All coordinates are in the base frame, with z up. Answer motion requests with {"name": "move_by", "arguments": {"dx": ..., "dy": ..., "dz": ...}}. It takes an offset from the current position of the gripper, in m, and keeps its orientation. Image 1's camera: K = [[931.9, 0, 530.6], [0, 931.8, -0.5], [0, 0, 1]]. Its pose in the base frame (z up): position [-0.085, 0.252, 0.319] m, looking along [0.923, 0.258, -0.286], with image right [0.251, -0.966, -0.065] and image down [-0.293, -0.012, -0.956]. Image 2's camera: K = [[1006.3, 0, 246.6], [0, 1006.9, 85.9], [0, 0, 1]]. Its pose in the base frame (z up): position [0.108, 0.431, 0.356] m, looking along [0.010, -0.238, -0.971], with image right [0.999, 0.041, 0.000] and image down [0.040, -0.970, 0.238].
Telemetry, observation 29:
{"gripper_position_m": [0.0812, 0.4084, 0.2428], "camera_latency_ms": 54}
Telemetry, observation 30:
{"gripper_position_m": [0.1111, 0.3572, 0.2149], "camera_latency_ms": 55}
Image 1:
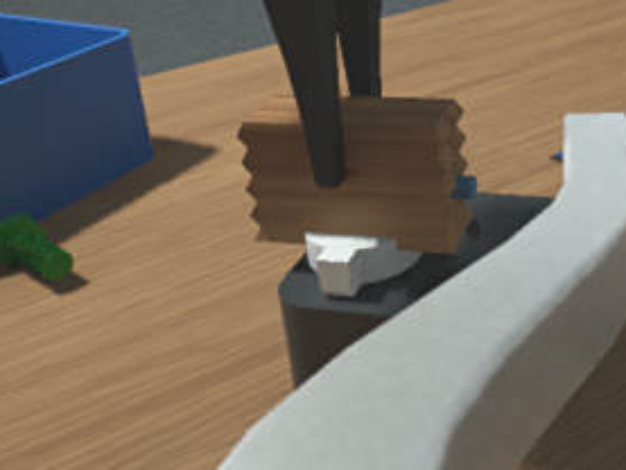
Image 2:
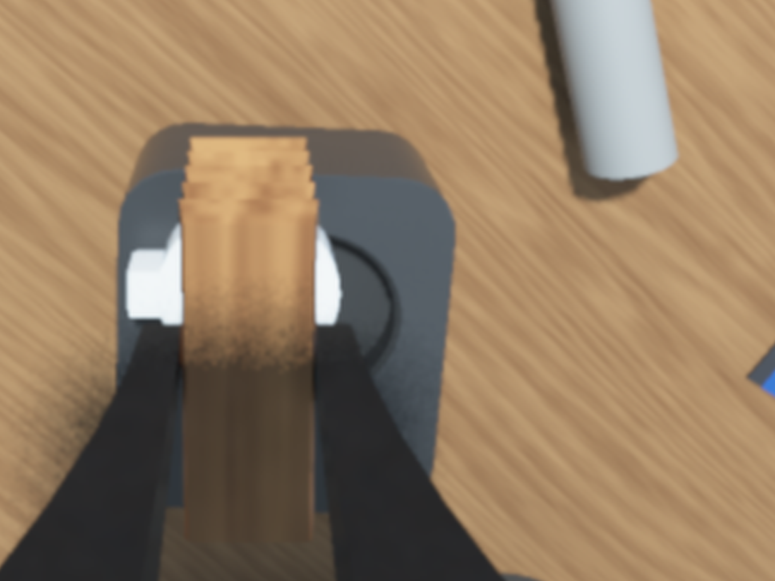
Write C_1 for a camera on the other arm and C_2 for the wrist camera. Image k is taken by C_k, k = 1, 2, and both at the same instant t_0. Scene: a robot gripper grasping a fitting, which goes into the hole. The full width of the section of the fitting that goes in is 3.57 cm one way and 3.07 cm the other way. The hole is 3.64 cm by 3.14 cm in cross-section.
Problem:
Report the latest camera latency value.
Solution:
55 ms
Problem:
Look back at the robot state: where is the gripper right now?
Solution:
[0.1111, 0.3572, 0.2149]
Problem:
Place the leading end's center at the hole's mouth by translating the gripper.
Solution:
{"name": "move_by", "arguments": {"dx": 0.0117, "dy": -0.0095, "dz": -0.0009}}
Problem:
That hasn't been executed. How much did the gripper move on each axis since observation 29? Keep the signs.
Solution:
[0.0299, -0.0512, -0.0279]
